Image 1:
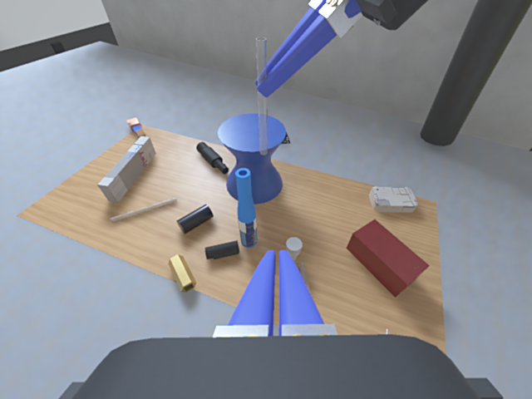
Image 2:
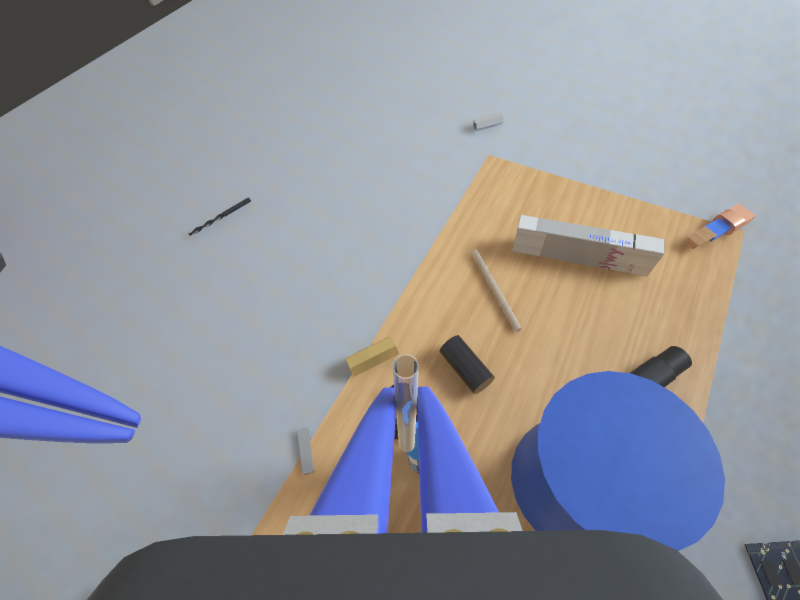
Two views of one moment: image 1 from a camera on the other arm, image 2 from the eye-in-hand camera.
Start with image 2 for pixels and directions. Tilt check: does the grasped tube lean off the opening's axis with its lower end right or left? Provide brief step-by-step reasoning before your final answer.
Lower end at (406, 444)
50 mm back along its center line: (406, 411)
If it were straight, that would be at (397, 412)
The difference has a component of 8.8 px right
At about 2.88 px/mm, that's 8.8 / 2.88 = 3.1 mm
Its back end leans asin(3.1 / 50) = 4° that way, so its lower end points left
=> Left

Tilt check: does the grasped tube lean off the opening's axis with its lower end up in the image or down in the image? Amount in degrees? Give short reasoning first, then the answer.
Lower end at (406, 444)
50 mm back along its center line: (406, 411)
If it were straight, that would be at (397, 412)
The difference has a component of 0.6 px up in the image
At about 2.87 px/mm, that's 0.6 / 2.87 = 0.2 mm
Its back end leans asin(0.2 / 50) = 0° that way
=> 0°

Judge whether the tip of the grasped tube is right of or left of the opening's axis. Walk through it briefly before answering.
Lower end at (406, 444), opening at (415, 413)
Gap along the axis ≈ 25.3 mm
Pushed straight in, it lands at (410, 455)
Its miss has a component of 6.1 px left
Scale that way ≈ 1.97 px/mm
Offset = 6.1 / 1.97 = 3.1 mm
=> Left

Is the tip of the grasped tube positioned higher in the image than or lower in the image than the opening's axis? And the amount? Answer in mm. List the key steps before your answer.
Lower end at (406, 444), opening at (415, 413)
Gap along the axis ≈ 25.3 mm
Pushed straight in, it lands at (410, 455)
Its miss has a component of 41.9 px down in the image
Scale that way ≈ 2.01 px/mm
Offset = 41.9 / 2.01 = 20.8 mm
=> 20.8 mm lower
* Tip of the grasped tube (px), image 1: (263, 152)
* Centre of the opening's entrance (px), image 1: (242, 172)
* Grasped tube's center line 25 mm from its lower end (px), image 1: (263, 128)
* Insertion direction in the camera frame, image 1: [-0.02, 0.67, 0.74]
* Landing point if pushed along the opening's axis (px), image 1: (264, 173)
